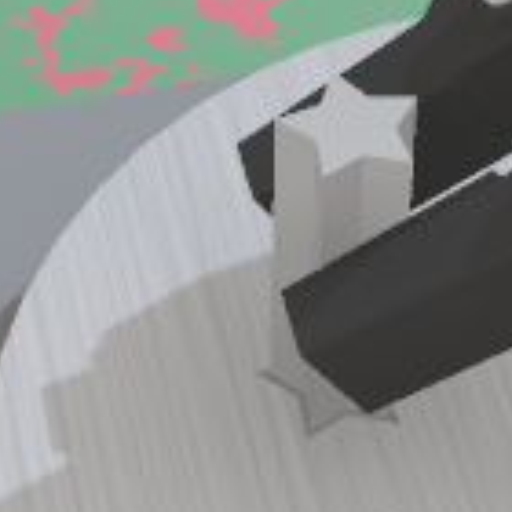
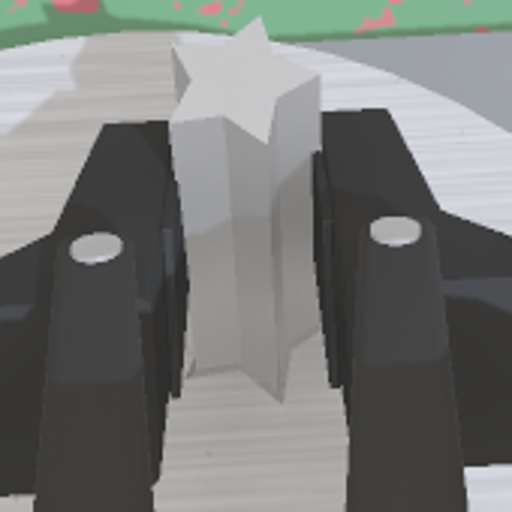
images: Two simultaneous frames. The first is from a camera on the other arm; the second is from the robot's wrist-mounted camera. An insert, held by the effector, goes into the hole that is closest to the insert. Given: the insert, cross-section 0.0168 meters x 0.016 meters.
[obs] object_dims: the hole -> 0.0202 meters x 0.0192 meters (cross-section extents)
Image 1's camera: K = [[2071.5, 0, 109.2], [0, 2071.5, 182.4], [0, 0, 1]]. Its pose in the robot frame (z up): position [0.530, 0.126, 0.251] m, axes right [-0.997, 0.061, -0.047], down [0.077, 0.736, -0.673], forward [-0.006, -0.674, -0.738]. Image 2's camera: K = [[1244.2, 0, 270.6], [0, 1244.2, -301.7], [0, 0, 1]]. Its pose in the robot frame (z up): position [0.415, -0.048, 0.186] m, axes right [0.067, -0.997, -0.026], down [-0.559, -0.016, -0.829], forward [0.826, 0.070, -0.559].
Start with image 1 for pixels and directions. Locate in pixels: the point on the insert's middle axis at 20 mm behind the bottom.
[342, 281]
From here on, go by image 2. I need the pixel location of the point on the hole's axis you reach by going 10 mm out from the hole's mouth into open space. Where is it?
[250, 281]
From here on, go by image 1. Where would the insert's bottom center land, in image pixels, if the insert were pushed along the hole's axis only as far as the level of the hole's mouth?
[336, 379]
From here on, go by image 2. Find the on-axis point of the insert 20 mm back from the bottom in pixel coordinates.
[247, 233]
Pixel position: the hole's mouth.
[252, 325]
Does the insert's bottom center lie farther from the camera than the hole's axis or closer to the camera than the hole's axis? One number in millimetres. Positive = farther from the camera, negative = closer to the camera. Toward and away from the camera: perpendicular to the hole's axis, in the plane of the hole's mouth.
0
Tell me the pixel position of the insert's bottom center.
[252, 325]
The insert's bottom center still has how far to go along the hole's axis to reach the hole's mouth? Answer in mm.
0 mm
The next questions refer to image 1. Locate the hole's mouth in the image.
[336, 379]
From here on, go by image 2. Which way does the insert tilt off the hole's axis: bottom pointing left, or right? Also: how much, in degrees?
0°
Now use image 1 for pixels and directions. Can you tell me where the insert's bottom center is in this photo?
[336, 378]
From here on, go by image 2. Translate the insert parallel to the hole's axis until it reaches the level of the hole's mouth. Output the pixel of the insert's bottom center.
[252, 325]
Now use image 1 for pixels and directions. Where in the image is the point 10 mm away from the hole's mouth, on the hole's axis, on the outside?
[339, 332]
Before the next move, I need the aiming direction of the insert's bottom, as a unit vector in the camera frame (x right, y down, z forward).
[0.04, 0.67, 0.74]
